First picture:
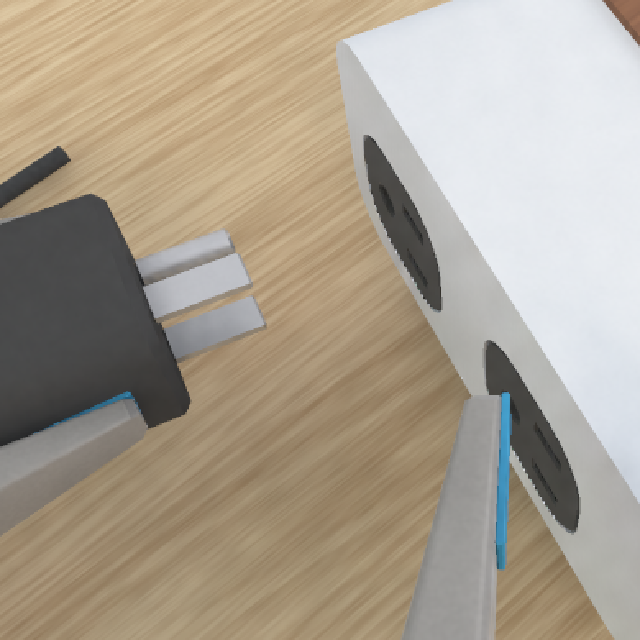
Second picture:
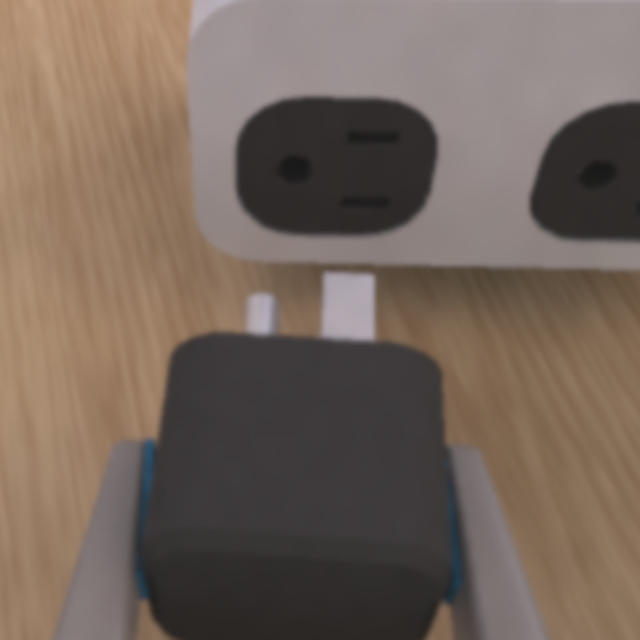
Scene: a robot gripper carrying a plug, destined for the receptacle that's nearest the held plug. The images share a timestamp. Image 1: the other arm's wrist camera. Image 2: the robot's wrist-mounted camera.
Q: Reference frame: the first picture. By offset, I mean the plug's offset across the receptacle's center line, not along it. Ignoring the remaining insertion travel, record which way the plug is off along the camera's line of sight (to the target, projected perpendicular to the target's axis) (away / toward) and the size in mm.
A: Away, 2 mm
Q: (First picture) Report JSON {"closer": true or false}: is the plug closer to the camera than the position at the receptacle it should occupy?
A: {"closer": false}
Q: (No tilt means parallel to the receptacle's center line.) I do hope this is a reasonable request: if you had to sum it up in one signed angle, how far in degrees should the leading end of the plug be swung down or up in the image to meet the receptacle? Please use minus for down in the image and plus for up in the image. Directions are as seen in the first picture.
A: +2°
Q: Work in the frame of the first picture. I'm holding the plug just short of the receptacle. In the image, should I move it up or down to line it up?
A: down
